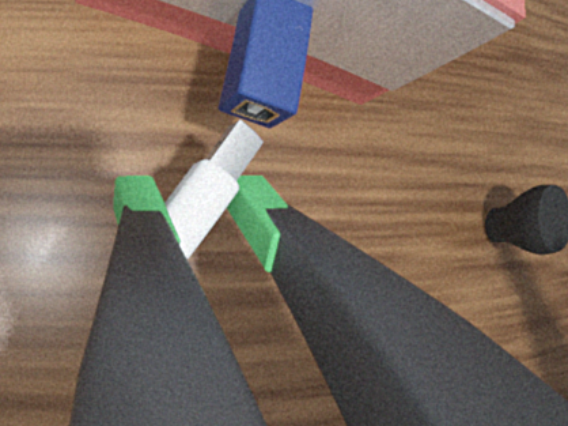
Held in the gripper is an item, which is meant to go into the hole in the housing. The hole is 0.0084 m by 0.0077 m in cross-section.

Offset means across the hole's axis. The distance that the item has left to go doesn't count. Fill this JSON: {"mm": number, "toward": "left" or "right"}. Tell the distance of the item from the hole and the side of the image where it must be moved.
{"mm": 1.0, "toward": "right"}
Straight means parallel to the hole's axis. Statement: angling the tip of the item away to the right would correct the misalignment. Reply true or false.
false
